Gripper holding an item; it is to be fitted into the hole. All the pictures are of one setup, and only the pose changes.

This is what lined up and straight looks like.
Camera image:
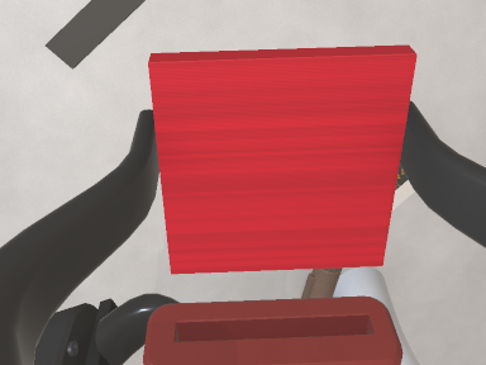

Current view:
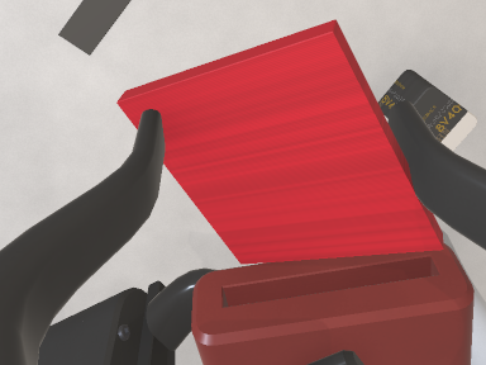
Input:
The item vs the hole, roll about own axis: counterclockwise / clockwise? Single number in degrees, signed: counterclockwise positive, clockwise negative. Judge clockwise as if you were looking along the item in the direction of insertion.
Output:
-21

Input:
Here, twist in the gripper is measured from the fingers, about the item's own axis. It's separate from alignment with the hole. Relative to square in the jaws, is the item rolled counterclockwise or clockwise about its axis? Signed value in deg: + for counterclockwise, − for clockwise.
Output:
-21

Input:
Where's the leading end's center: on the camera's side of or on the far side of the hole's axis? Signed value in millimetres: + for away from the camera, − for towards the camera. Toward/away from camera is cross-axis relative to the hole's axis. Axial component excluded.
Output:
1.8

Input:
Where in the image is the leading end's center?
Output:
[332, 250]

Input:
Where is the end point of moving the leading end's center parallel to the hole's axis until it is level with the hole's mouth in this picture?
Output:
[335, 274]

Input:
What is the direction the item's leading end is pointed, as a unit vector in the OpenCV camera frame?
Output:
[0.49, 0.78, 0.38]
